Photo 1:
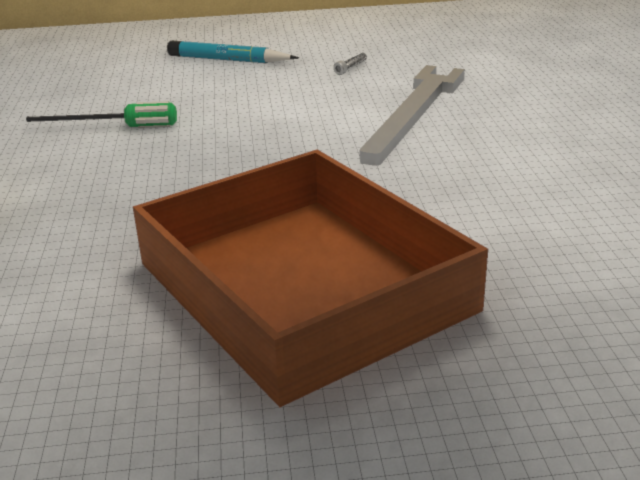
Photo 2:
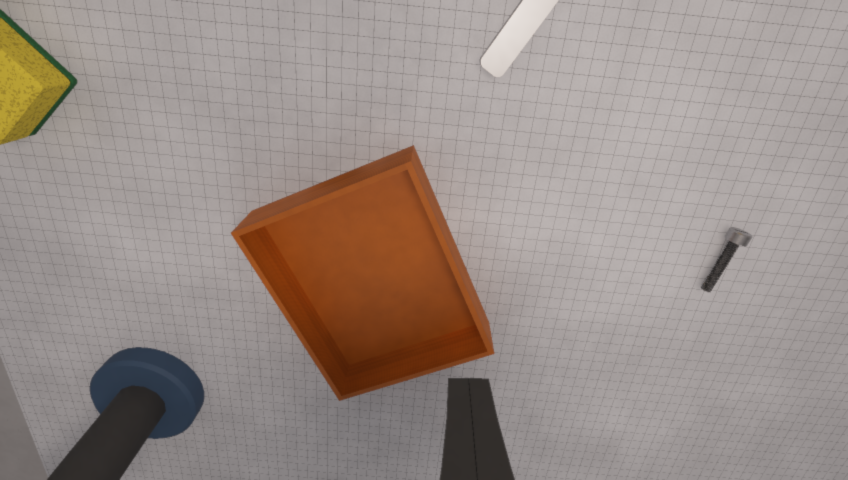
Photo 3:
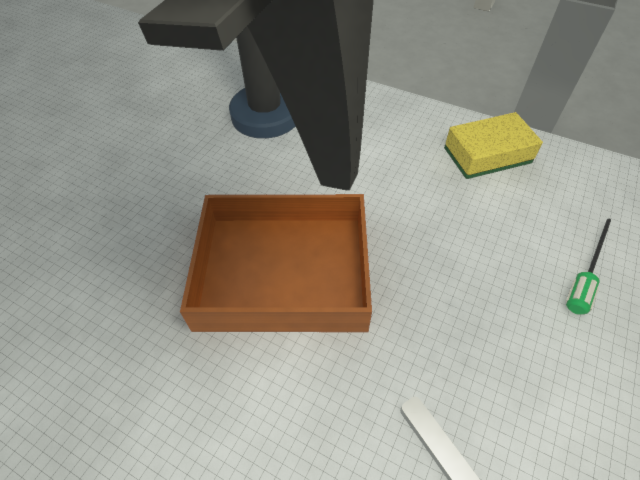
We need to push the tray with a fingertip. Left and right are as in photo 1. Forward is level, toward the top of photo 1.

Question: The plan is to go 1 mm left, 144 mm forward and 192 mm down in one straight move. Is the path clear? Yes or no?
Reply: Yes
